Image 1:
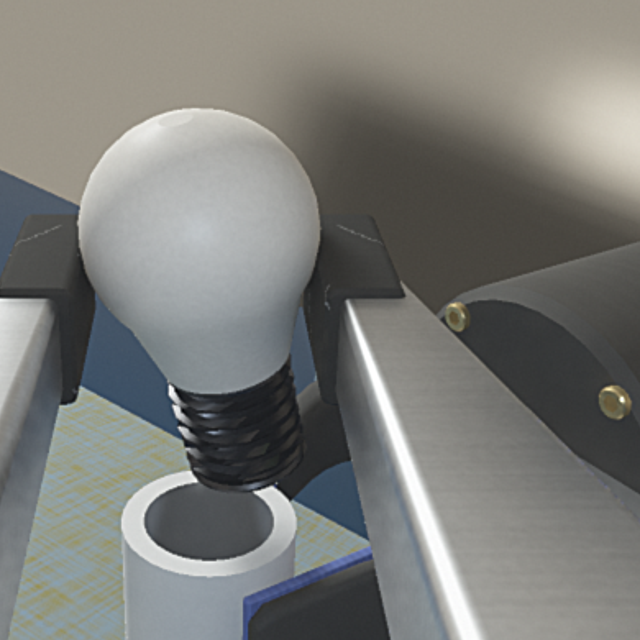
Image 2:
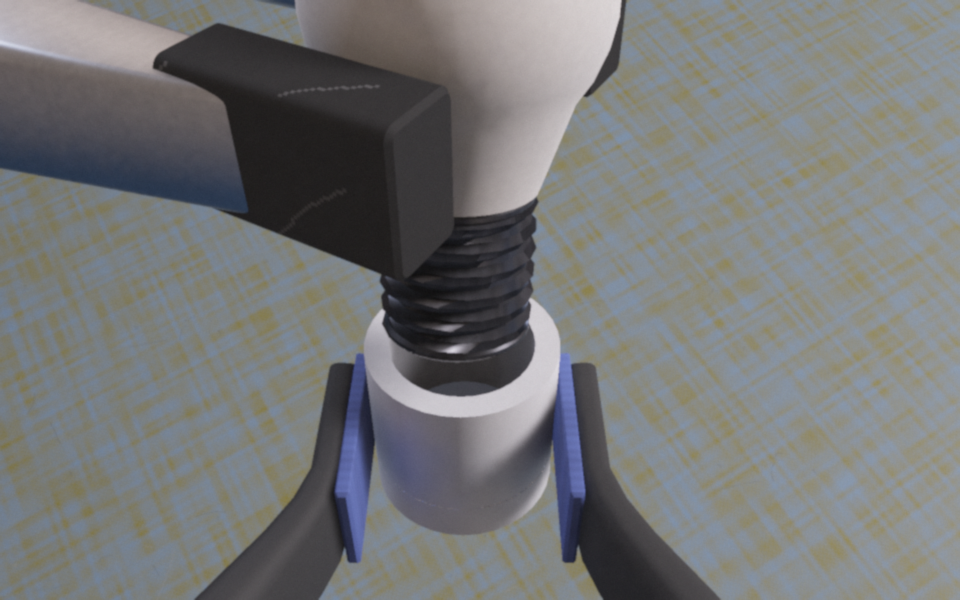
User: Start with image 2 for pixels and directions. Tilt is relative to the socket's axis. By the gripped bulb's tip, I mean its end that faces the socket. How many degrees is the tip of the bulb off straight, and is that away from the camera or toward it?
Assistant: 11.9°, toward the camera
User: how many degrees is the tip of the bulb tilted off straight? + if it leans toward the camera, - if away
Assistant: +11.9°
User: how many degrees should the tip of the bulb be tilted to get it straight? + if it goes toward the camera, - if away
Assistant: -11.9°
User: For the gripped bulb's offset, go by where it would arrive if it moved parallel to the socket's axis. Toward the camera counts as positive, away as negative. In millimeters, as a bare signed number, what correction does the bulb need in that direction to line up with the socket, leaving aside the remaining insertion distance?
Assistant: -6
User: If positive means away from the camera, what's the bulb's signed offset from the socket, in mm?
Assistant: -6 mm
